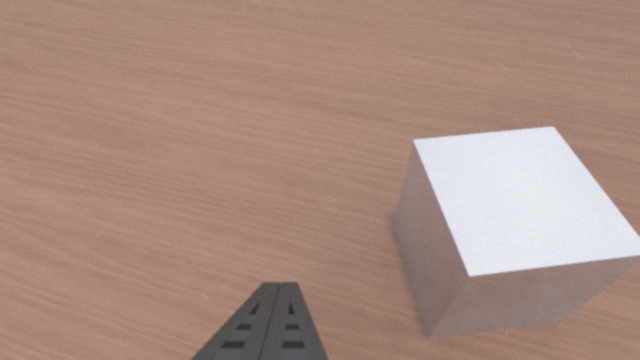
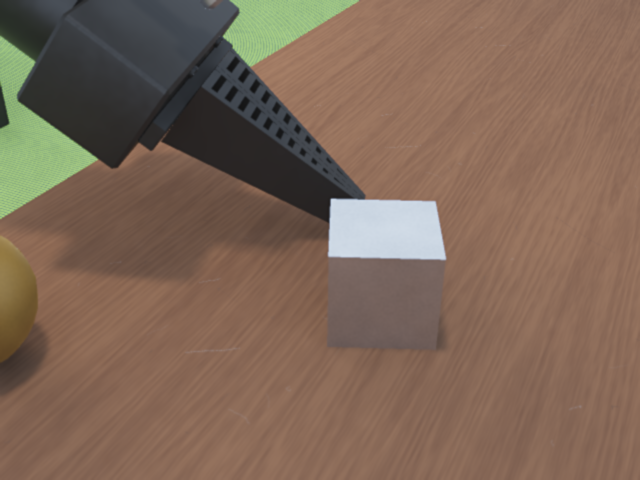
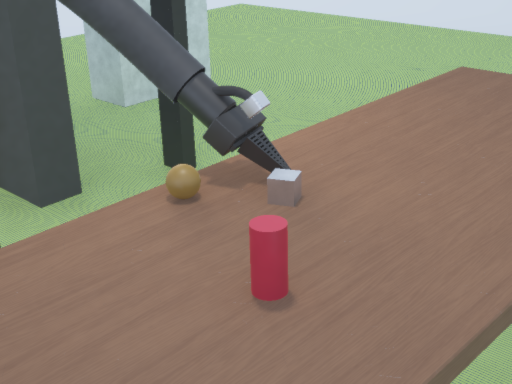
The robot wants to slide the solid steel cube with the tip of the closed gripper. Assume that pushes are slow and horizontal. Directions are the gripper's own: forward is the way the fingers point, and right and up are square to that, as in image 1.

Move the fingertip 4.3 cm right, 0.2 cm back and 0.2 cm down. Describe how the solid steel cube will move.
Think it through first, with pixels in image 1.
The push goes from [281, 310] to [460, 320].
In image 1, it goes mostly right.
The center of mass is at [490, 234]. Projected to the push's height, it's at [480, 250].
The push's line passes below the center of mass.
Pushing right, below the center of mass, turns it counterclockwise.
Answer: It slides, and turns counterclockwise by about 20° (seen from above).

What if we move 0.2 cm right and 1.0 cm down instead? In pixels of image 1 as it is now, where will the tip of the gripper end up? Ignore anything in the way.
[292, 345]
